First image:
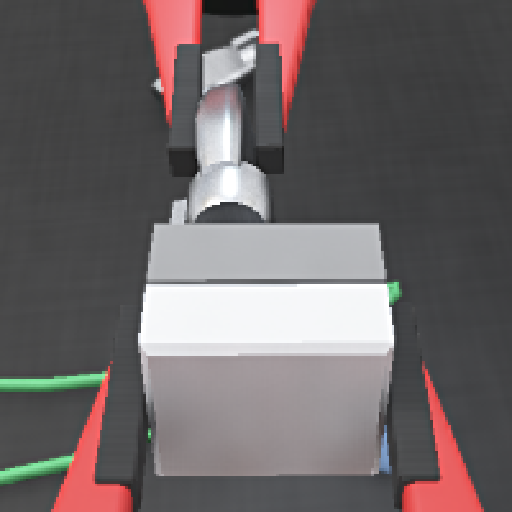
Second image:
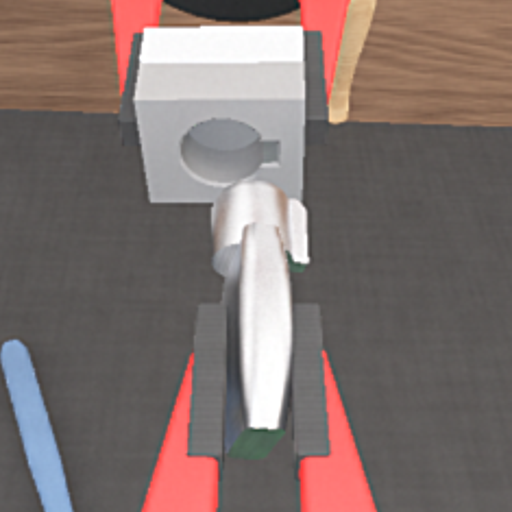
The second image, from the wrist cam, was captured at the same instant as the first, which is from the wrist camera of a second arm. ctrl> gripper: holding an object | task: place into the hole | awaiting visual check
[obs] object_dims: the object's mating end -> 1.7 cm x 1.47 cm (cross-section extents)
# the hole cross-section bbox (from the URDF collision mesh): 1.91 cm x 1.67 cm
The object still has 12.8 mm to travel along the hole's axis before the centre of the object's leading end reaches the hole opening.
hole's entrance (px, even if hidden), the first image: (266, 293)
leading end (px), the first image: (229, 237)
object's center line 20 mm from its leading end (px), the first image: (231, 181)
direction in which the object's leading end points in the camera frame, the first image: [0.03, 0.50, -0.86]
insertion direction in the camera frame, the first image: [0.01, 0.66, -0.75]
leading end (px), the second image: (252, 199)
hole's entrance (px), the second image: (223, 154)
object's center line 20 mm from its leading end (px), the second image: (253, 295)
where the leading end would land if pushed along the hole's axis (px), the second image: (252, 153)
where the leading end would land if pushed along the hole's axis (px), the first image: (227, 292)

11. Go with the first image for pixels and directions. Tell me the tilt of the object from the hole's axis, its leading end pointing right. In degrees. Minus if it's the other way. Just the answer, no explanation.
0

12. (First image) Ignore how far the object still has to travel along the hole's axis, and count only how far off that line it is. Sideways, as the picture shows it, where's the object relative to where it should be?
Too far left

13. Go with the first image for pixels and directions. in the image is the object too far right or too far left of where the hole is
too far left

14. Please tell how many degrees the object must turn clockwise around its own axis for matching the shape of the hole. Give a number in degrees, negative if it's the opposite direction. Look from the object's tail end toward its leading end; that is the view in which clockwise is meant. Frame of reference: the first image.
-14

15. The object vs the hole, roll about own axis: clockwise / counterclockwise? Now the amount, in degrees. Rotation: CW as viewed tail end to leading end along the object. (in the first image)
14° clockwise

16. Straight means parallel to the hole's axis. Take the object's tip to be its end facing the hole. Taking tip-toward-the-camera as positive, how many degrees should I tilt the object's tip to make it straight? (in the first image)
-11 degrees

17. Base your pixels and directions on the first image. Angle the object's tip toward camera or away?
away

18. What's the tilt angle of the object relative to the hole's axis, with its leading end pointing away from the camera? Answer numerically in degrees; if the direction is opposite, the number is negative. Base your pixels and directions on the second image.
-11

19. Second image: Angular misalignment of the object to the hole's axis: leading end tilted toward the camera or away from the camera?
toward

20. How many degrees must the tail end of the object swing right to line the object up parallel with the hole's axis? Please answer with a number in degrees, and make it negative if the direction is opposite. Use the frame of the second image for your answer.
-1
